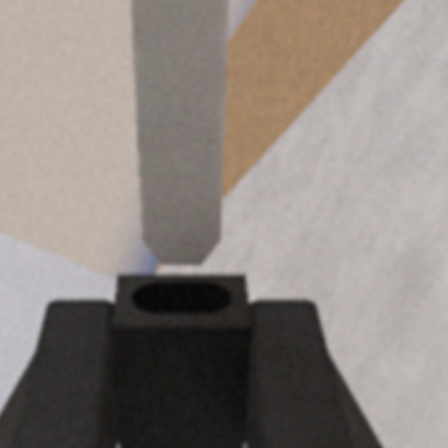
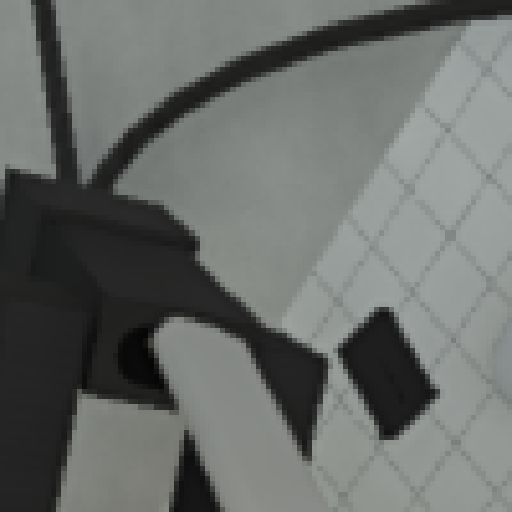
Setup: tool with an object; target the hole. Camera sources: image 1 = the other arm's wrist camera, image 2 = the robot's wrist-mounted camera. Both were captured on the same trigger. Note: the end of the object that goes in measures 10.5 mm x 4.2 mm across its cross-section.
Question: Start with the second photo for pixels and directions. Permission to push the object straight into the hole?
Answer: No. Swing the object's rear end 3° to the right and 9° toward the top of the picture, pivoting on its leading end. Roll it 3° anticlockwise, as seen from its rear end. Shift the object 1.4 mm to the left and 4.1 mm toward the bottom of the picture. Then slide it straight in.
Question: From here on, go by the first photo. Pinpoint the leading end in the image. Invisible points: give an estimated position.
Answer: [181, 259]
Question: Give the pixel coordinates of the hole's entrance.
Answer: [181, 297]
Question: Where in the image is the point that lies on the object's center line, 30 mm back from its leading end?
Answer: [180, 62]
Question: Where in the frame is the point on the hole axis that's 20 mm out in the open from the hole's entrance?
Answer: [181, 162]
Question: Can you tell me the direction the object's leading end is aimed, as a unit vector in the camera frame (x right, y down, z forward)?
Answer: [0.01, 0.73, 0.69]
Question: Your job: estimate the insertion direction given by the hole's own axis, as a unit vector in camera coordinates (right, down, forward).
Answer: [0.00, 0.83, 0.56]
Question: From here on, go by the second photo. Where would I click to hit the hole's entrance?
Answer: [177, 361]
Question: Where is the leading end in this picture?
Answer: [192, 332]
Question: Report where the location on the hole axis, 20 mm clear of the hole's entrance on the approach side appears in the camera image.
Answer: [224, 418]
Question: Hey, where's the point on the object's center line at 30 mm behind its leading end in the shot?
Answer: [255, 464]
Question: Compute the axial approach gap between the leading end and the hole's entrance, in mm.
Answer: 3.2 mm
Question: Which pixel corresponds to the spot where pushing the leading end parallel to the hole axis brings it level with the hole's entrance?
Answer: [185, 324]
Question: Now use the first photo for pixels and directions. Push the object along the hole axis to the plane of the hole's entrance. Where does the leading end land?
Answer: [181, 278]
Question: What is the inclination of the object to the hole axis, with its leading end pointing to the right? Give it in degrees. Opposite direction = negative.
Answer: 0
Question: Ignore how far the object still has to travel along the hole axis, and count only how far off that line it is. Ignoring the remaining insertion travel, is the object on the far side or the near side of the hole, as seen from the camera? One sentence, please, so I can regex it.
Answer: It is on the far side.
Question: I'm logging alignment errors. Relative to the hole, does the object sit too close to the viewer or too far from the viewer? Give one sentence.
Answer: It sits too far from the viewer.
